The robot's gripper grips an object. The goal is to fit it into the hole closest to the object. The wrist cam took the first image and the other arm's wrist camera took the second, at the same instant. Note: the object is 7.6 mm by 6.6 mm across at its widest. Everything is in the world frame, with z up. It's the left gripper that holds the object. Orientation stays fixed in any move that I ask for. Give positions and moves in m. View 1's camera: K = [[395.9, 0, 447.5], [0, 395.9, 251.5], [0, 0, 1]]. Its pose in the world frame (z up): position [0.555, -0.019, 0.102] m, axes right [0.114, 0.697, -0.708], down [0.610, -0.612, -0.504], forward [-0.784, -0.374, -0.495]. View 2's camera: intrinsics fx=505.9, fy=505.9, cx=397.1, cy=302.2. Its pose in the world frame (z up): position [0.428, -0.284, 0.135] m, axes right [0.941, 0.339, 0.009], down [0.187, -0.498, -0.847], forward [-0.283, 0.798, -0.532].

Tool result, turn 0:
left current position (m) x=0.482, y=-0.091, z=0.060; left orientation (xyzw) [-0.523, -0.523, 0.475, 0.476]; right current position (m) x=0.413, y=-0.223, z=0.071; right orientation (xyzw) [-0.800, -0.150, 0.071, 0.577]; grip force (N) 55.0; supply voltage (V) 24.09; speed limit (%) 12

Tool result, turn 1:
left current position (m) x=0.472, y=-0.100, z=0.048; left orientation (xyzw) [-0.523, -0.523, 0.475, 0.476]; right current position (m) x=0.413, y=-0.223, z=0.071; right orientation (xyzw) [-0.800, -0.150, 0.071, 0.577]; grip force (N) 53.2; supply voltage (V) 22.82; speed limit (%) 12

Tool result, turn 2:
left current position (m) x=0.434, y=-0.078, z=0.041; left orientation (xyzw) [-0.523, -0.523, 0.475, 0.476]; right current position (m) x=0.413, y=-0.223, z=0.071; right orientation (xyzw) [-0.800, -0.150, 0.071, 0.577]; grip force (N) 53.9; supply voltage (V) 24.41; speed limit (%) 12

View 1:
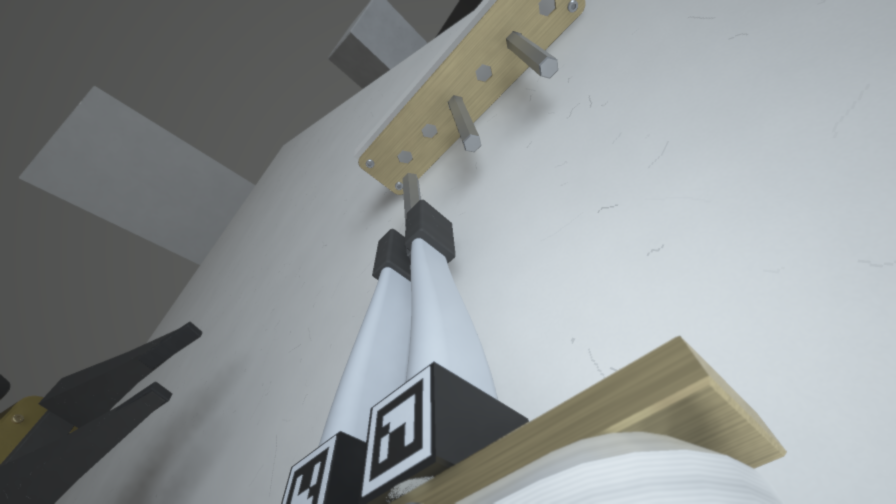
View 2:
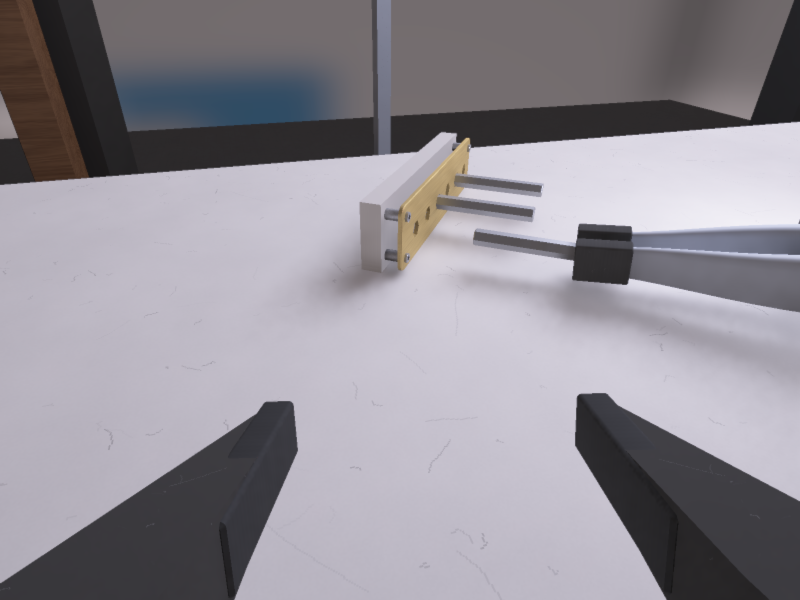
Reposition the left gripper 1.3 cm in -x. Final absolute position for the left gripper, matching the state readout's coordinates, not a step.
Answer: x=0.421, y=-0.078, z=0.041

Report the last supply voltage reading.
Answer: 24.41 V
